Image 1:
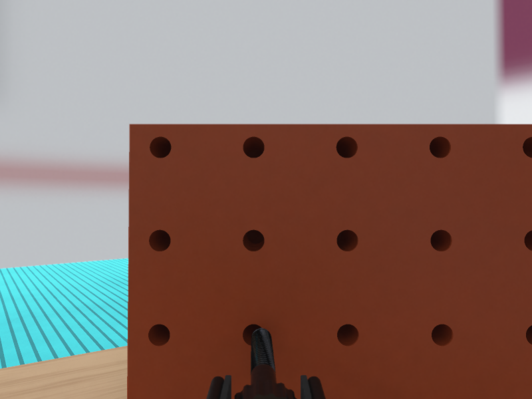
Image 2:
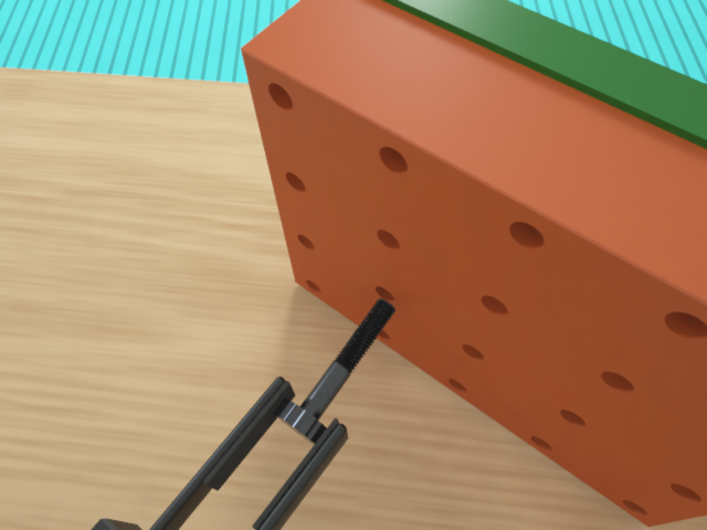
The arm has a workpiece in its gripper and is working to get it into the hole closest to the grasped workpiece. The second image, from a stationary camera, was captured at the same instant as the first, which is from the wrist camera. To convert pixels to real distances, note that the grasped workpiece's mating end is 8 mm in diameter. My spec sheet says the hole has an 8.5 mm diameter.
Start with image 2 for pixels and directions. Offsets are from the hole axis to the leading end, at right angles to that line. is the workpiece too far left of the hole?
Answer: no
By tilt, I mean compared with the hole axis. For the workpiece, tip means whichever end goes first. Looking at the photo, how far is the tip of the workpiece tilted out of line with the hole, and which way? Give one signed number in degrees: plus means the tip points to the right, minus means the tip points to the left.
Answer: -3°
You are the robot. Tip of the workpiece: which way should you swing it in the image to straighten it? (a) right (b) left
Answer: a
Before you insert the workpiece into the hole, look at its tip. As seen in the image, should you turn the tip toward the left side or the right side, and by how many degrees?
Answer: The right side, 3 degrees
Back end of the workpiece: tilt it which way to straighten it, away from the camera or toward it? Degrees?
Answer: Toward the camera, 4°
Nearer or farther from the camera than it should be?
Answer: nearer
